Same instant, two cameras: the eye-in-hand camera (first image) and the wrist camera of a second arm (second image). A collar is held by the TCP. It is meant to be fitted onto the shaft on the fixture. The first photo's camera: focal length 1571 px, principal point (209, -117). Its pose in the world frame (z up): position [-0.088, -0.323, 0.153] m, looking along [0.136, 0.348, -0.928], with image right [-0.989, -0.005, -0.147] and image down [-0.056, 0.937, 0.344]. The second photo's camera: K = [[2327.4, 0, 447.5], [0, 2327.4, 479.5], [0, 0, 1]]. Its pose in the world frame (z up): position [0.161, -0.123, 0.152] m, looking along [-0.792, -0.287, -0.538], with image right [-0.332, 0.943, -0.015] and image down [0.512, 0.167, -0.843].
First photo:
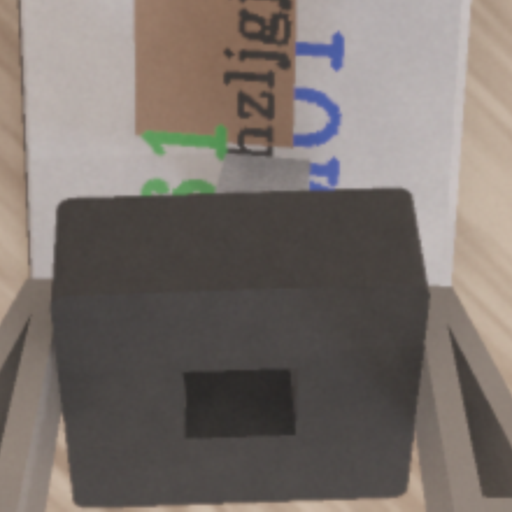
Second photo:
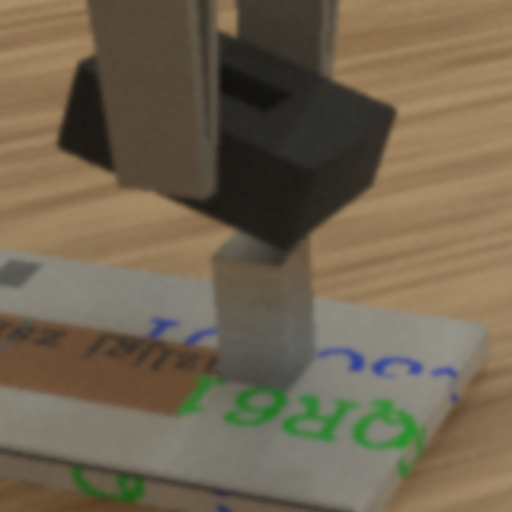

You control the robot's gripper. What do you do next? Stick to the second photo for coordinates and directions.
Swing the collar's rear end 20 degrees left, pivoting on its leading end. Shift the collar 4.4 mm right and 2.1 mm towards the camera. Then push it straight on.
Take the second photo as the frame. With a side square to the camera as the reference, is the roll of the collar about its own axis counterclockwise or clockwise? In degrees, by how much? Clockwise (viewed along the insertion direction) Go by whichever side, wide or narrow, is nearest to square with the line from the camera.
clockwise, 17 degrees
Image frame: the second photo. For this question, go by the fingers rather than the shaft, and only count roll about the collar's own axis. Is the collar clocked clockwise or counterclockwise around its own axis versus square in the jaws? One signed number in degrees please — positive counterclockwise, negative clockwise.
1
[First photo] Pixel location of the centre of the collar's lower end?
(235, 303)
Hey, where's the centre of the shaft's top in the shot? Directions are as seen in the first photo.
(247, 286)
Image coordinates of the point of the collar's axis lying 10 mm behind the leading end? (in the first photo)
(240, 398)
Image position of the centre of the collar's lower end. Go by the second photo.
(219, 167)
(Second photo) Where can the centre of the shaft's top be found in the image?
(260, 245)
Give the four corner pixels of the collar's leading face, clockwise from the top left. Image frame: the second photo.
(50, 147), (160, 89), (375, 186), (285, 253)
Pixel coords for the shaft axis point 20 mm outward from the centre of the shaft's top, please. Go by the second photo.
(251, 93)
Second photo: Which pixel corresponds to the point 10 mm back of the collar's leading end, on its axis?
(242, 92)
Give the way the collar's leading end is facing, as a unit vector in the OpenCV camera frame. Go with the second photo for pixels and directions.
[-0.32, 0.83, 0.45]
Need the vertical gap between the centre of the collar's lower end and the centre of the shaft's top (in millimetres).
9.7 mm
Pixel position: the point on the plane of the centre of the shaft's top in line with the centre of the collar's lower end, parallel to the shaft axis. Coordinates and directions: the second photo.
(224, 239)
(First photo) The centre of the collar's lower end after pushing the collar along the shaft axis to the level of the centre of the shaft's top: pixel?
(248, 244)
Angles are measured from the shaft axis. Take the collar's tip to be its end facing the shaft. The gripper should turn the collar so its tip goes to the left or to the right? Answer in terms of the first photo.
So the tip goes to the right.
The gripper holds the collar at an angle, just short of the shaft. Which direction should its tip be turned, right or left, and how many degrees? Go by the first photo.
Right, 13 degrees
